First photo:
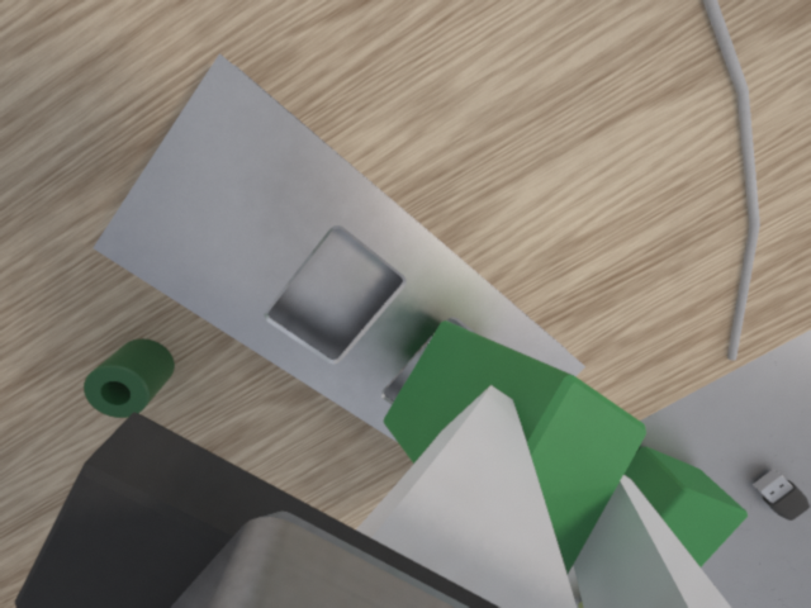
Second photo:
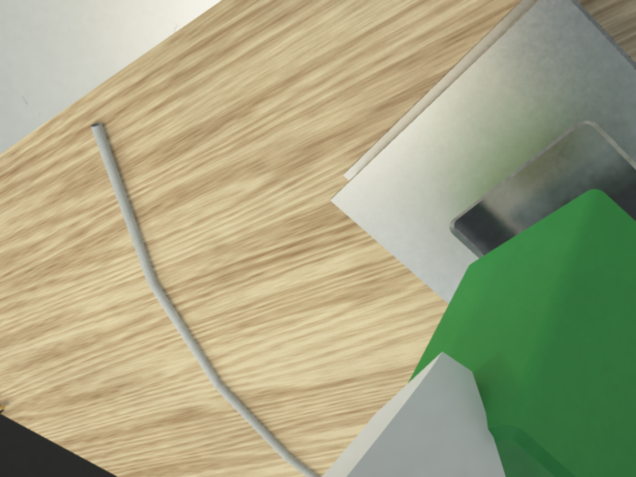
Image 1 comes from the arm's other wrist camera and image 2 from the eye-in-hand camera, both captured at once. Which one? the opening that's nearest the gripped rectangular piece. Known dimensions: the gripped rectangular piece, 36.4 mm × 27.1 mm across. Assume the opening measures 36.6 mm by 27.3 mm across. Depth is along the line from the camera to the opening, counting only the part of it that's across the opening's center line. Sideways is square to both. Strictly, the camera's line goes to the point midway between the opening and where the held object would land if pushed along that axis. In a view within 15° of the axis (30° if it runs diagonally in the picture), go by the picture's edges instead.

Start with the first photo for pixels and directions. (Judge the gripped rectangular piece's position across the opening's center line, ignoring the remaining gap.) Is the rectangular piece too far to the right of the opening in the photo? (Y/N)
N
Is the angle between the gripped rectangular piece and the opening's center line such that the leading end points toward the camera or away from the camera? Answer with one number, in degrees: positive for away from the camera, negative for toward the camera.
4
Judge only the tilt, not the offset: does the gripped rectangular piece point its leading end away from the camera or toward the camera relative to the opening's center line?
away
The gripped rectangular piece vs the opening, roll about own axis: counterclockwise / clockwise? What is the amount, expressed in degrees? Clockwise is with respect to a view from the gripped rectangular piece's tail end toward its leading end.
4 degrees counterclockwise
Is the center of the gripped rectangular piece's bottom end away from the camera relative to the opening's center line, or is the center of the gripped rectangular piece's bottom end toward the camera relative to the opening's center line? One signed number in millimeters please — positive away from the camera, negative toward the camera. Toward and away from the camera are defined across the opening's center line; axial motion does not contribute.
-5.3
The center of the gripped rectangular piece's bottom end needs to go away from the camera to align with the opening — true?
yes
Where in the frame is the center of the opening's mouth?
[445, 378]
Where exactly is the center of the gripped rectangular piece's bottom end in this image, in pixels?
[444, 387]
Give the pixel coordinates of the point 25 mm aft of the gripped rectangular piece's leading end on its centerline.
[487, 421]
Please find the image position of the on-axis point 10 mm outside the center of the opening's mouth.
[451, 394]
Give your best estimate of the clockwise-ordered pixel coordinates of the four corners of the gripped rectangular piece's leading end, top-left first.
[442, 322], [498, 358], [445, 449], [384, 419]
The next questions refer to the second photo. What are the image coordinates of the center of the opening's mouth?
[555, 219]
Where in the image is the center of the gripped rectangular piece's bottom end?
[572, 271]
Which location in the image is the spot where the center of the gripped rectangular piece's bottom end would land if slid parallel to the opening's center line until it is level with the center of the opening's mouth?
[566, 238]
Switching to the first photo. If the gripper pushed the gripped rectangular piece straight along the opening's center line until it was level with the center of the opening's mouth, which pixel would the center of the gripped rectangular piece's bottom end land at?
[436, 367]
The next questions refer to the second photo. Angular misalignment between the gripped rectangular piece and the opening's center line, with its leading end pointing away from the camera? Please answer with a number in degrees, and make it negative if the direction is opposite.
-4
